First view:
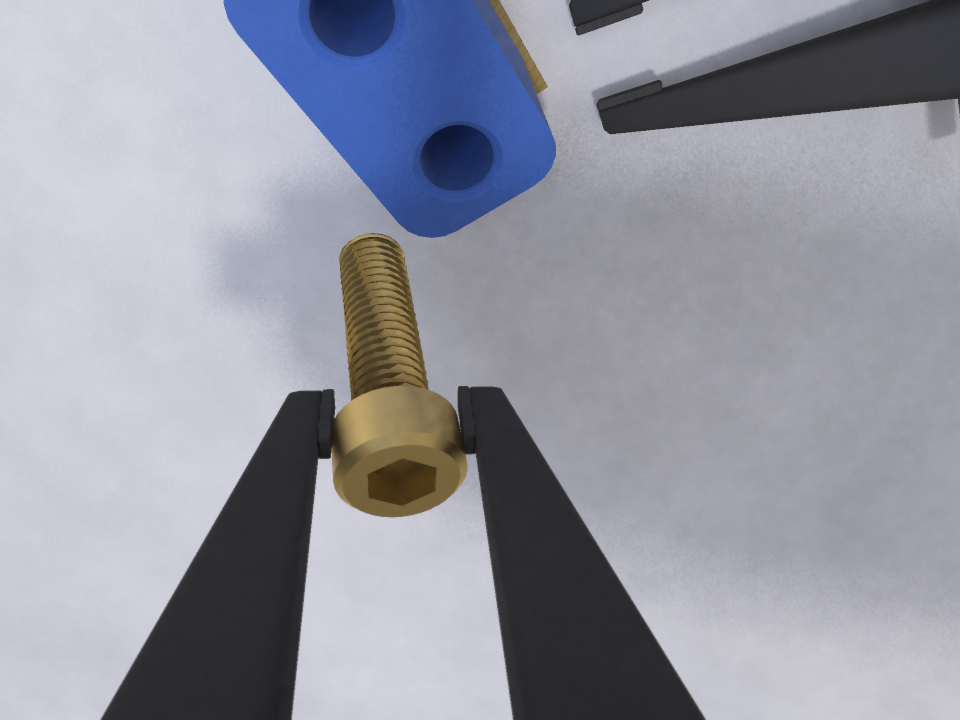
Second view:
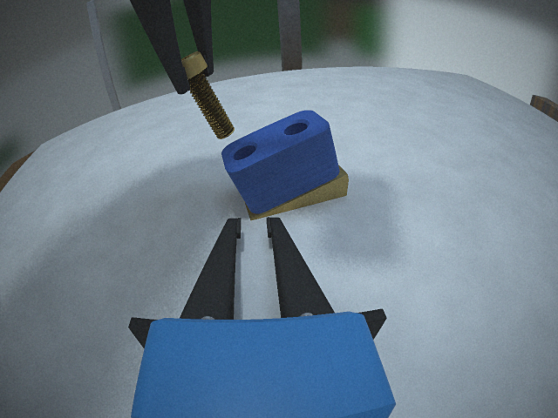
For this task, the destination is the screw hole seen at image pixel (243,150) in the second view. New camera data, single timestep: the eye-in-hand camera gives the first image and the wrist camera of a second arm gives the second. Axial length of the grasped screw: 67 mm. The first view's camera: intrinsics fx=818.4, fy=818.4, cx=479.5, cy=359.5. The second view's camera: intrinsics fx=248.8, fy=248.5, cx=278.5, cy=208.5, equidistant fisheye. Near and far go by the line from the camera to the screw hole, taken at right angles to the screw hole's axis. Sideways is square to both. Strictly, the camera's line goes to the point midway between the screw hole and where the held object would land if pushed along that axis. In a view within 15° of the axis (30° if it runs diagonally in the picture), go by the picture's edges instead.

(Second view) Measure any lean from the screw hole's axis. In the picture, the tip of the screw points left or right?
right

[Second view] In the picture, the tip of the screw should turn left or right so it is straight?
left

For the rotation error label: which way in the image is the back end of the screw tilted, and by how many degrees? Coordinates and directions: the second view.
Left, 2°

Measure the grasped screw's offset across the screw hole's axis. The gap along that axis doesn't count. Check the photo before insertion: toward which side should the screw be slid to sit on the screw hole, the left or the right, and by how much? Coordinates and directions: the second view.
The right, 5 mm

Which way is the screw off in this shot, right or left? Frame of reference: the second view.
It's off to the left.

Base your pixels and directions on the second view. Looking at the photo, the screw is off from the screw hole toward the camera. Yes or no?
No

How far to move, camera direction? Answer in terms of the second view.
30 mm toward the camera.
